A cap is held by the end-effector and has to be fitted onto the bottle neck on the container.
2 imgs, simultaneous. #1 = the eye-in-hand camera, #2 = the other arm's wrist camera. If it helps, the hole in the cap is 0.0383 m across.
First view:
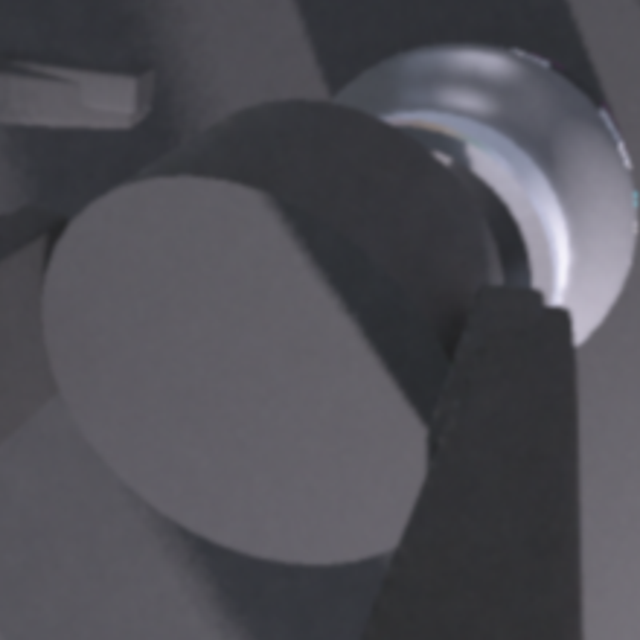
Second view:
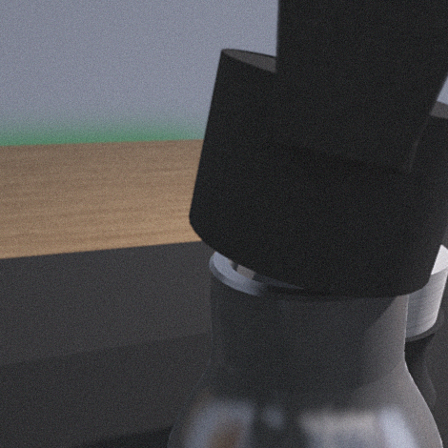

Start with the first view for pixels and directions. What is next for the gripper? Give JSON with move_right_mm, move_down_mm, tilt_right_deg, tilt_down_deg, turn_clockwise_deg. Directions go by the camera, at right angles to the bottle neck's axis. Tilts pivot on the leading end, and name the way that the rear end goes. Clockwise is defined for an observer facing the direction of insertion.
{"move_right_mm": 8.3, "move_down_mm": 0.5, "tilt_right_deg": 1, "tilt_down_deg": -13, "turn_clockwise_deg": 0}
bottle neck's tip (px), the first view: [404, 271]
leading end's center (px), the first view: [324, 273]
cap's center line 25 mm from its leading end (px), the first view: [244, 381]
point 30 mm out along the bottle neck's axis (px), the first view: [333, 340]
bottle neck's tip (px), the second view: [310, 256]
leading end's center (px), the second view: [311, 240]
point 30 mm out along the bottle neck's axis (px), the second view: [314, 93]
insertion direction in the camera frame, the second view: [-0.03, 0.95, 0.32]
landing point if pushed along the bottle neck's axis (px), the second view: [310, 273]
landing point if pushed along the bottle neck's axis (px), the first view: [338, 262]
